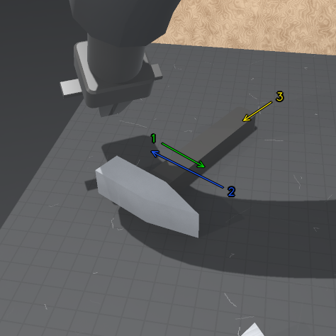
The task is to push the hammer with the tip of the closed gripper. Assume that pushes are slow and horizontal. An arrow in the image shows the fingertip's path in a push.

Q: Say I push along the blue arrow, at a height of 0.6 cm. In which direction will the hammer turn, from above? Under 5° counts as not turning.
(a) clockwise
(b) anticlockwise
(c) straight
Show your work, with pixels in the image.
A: The push goes from [222, 187] to [152, 151].
In the image, it goes mostly left.
The center of mass is at [147, 189]. Projected to the push's height, it's at [148, 195].
The push's line passes above the center of mass.
Pushing left, above the center of mass, turns it counterclockwise.
Answer: b
